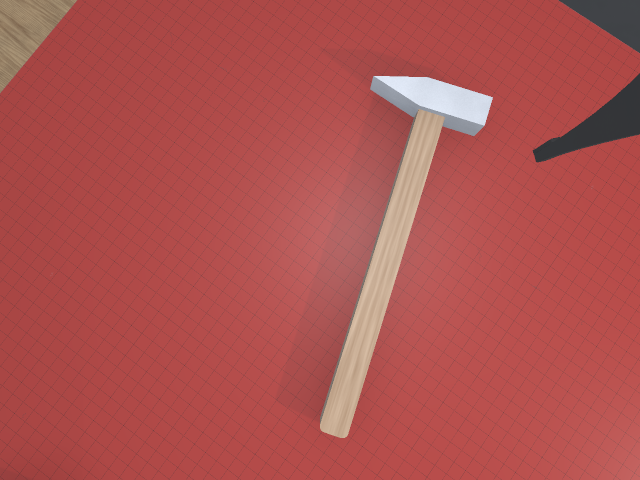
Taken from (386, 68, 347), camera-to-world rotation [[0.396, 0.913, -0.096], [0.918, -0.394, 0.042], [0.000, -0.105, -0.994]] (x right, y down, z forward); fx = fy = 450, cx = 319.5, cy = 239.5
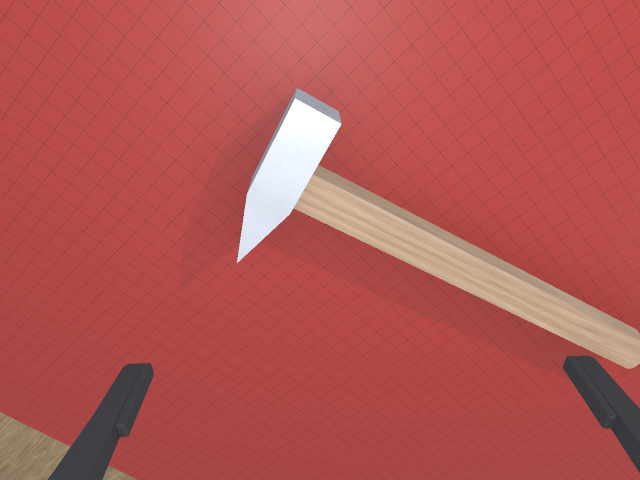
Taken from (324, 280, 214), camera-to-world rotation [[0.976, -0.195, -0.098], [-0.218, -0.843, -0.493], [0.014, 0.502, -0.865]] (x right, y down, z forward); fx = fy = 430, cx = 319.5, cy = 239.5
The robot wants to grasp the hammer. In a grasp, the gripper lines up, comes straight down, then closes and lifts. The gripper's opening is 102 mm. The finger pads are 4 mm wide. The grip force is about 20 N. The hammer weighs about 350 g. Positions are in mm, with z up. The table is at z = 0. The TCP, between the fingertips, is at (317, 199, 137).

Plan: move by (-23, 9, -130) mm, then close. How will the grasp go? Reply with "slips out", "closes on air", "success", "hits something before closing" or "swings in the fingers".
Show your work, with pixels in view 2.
Open fingertips: (186, 166) and (388, 163)
Their height above the table: 8 mm
Way in: clear.
The fingers overlap it by 16 mm from their tips.
Width at the pads: 28 mm
Once gripped, the pads press on it about 25° from head-on.
Weight: about 350 g
Center of mass: (319, 189), 18 mm horizontally from the middle of where it's gripped
The pads can hold that.
Answer: success
